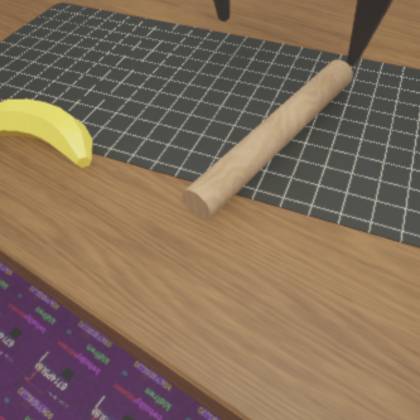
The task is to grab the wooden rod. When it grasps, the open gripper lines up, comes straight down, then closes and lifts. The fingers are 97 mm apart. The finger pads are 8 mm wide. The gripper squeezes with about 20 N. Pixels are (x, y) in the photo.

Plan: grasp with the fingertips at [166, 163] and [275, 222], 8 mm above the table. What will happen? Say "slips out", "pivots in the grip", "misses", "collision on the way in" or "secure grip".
secure grip
